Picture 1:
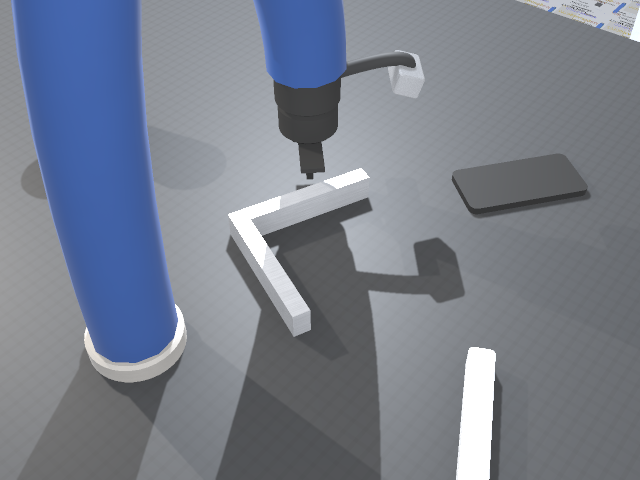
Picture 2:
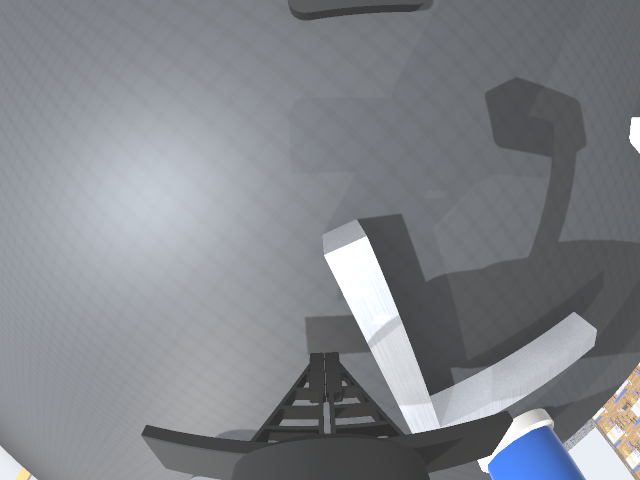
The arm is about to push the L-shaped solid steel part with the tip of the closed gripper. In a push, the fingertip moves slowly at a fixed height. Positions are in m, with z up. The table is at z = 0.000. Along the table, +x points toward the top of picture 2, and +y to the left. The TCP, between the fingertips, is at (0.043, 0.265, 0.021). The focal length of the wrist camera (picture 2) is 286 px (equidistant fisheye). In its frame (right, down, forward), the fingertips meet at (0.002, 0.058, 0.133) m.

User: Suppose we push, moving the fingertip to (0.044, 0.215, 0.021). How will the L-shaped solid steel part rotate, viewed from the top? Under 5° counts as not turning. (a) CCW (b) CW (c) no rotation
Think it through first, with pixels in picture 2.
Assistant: The push goes from (324, 357) to (421, 350).
In picture 2, it goes mostly right.
The center of mass is at (464, 370). Projected to the push's height, it's at (468, 377).
The push's line passes above the center of mass.
Pushing right, above the center of mass, turns it clockwise.
Answer: b

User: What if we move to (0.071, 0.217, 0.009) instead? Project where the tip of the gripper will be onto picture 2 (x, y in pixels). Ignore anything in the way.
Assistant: (419, 295)

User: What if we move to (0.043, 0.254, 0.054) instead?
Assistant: (353, 407)
